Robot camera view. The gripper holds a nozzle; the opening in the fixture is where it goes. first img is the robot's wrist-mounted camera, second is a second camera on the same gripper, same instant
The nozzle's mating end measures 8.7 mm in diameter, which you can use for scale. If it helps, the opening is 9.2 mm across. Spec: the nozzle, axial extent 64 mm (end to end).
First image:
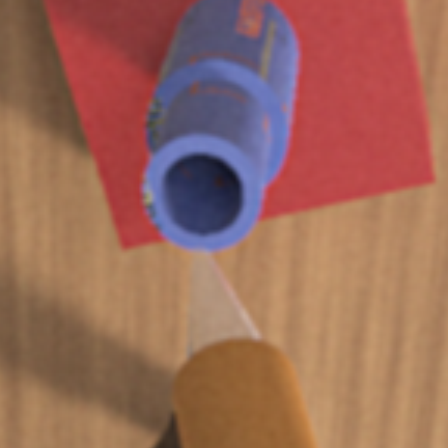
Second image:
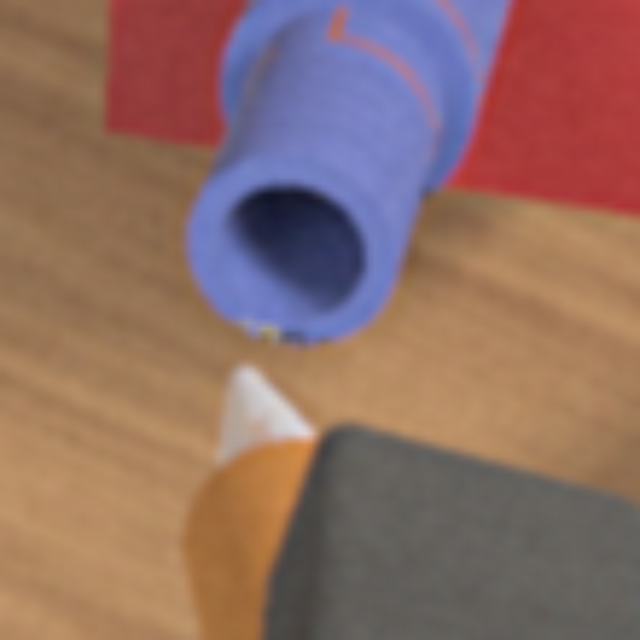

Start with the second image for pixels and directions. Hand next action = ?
Tilt the nozzle's rear end 14.3 deg left and 13.4 deg to the far side, pivoting on its leading end. Shift the nozzle 1.1 mm to the far side. Then push it straight in.

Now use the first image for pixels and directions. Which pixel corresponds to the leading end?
[199, 254]

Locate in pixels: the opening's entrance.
[202, 194]

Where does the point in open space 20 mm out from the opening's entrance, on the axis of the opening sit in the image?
[185, 265]

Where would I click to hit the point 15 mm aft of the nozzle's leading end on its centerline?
[224, 349]

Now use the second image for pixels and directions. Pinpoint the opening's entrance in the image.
[292, 251]

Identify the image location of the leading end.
[244, 382]

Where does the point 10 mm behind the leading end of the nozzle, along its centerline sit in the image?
[267, 455]

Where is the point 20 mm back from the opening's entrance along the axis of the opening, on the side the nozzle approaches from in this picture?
[230, 424]

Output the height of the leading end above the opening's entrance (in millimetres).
17.2 mm

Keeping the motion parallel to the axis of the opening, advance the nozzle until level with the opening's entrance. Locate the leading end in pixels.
[297, 236]

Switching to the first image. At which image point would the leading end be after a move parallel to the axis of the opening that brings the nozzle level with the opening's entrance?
[212, 194]

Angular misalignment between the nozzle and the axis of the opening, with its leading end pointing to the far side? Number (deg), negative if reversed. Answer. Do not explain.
-11.0
